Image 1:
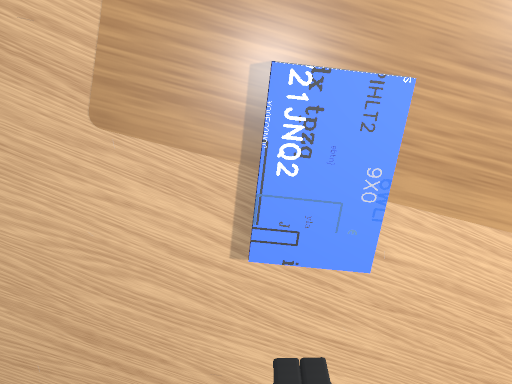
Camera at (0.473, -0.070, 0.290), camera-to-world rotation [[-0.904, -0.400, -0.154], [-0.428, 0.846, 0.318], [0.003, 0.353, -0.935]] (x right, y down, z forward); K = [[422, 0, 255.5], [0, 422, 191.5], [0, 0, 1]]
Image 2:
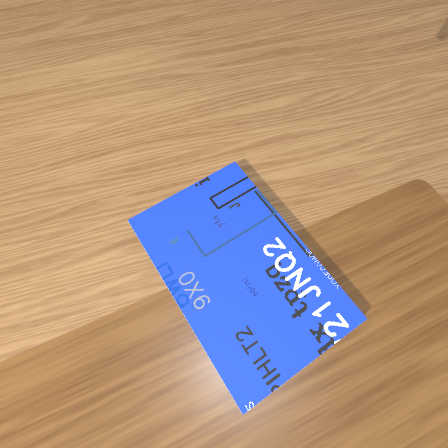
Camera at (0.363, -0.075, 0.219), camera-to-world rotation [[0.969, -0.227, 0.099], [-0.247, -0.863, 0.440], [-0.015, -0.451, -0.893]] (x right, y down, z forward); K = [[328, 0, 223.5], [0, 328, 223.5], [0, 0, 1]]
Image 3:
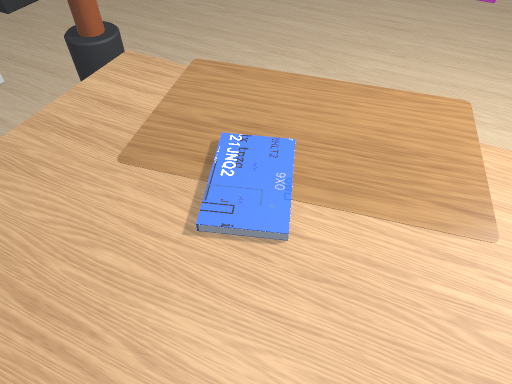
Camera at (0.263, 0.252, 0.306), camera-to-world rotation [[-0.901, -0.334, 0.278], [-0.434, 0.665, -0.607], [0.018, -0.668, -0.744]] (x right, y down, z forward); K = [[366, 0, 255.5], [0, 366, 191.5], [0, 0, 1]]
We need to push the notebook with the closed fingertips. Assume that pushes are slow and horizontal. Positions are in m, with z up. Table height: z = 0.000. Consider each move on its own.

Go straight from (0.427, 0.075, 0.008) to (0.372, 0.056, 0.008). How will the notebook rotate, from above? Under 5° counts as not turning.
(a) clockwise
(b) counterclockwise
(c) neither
b

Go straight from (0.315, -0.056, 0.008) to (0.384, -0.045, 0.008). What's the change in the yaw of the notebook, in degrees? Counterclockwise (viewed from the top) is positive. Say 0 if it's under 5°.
20

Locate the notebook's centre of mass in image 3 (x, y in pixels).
(251, 180)
